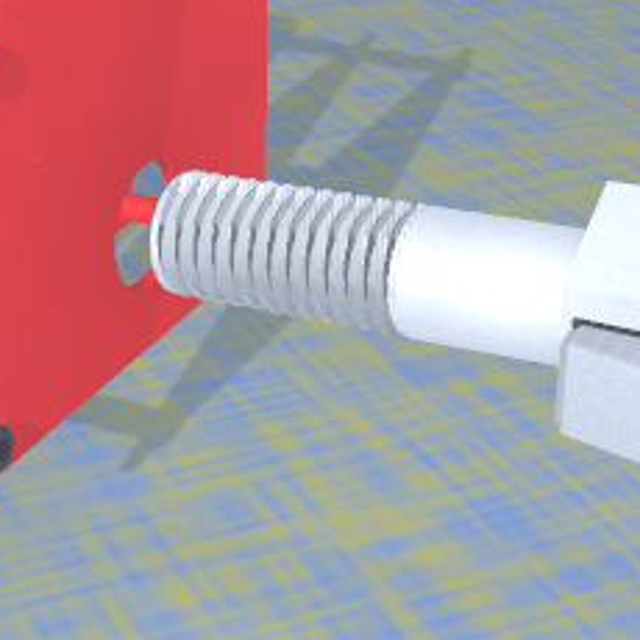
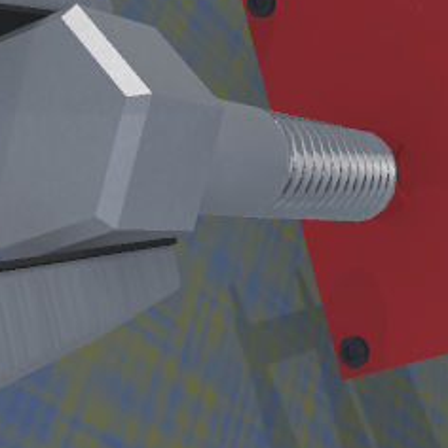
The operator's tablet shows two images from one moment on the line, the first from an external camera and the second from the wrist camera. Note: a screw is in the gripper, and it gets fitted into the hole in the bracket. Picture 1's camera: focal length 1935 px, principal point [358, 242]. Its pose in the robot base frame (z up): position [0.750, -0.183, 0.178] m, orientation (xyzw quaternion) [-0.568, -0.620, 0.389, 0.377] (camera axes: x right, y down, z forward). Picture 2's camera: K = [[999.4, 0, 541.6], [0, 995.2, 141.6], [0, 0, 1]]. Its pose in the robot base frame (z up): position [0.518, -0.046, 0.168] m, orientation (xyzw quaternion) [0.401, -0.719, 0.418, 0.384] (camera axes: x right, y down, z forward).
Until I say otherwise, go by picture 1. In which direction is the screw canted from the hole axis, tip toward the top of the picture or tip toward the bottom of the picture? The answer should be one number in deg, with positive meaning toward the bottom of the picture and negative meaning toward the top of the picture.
2
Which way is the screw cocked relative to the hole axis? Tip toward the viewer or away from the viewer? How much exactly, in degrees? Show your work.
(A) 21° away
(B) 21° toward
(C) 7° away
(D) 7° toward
Tip at [182, 231]
50 mm back along its center line: [476, 281]
If it were straight, that would be at [488, 295]
The difference has a component of 11.9 px toward the viewer
At about 2.02 px/mm, that's 11.9 / 2.02 = 5.9 mm
Its back end leans asin(5.9 / 50) = 7° that way, so its tip points away from the viewer
=> C
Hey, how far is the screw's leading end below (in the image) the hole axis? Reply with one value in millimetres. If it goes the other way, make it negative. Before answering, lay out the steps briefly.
Tip at [182, 231], hole at [148, 225]
Gap along the axis ≈ 6.0 mm
Pushed straight in, it lands at [148, 224]
Its miss has a component of 0.8 px toward the top of the picture
Scale that way ≈ 6.45 px/mm
Offset = 0.8 / 6.45 = 0.1 mm
=> -0.1
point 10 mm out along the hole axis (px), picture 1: [206, 237]
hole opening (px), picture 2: [371, 175]
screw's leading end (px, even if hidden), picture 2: [357, 176]
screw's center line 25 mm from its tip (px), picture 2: [292, 167]
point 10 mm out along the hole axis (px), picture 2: [346, 177]
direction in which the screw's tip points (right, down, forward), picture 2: [0.32, 0.10, 0.94]
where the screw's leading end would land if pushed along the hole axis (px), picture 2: [372, 175]
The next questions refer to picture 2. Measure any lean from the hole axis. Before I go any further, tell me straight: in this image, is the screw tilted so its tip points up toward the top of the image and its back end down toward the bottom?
No
